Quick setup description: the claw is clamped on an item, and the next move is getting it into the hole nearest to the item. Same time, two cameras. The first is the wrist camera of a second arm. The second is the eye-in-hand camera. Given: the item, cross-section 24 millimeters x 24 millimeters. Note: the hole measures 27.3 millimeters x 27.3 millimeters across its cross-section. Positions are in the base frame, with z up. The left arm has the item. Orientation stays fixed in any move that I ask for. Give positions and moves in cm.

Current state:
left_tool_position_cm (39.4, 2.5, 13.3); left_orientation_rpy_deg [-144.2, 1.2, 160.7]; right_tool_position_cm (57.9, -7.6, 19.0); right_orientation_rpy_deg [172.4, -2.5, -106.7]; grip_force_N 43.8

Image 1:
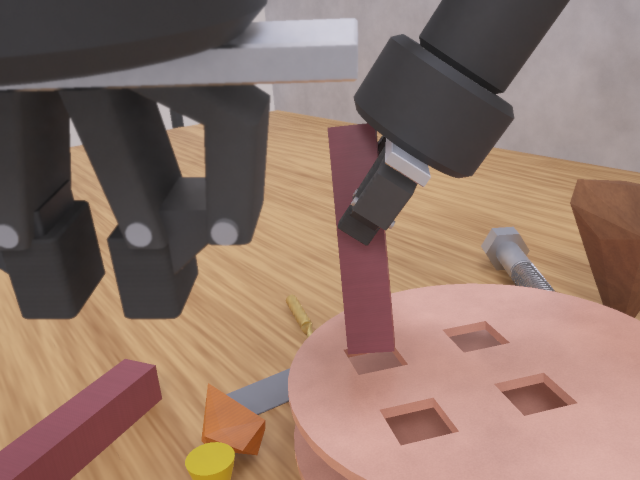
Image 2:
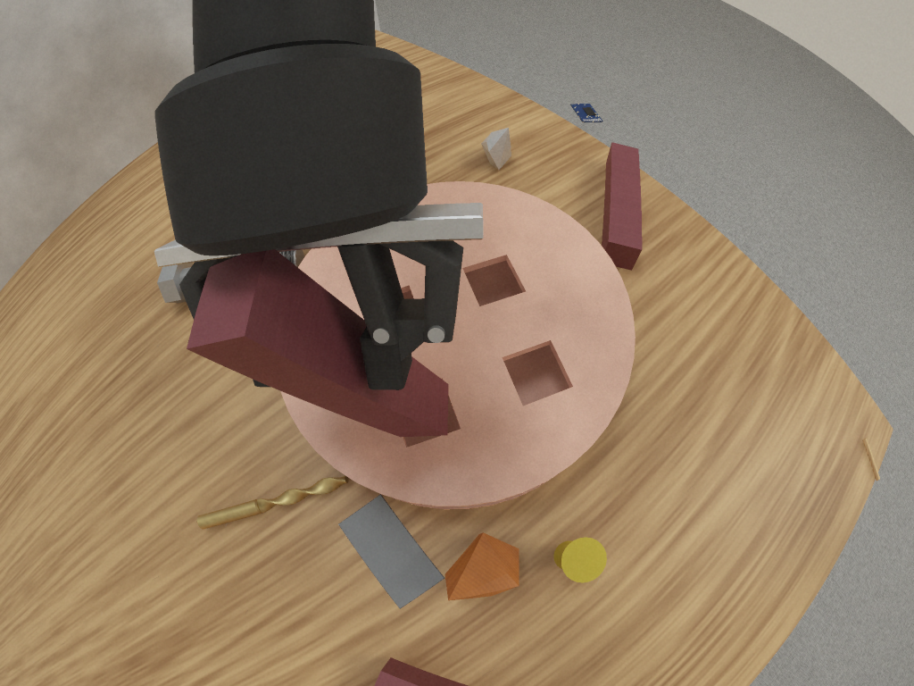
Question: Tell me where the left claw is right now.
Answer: (39.4, 2.5, 13.3)
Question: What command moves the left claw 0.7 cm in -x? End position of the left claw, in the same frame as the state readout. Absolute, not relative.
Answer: (38.7, 2.5, 13.3)
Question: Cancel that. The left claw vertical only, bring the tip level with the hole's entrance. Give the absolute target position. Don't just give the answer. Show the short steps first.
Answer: Now at (39.4, 2.5, 13.3)
Move by (0.0, 0.0, -0.6)
x: 39.4 + 0.0 = 39.4
y: 2.5 + 0.0 = 2.5
z: 13.3 - 0.6 = 12.7
Answer: (39.4, 2.5, 12.7)
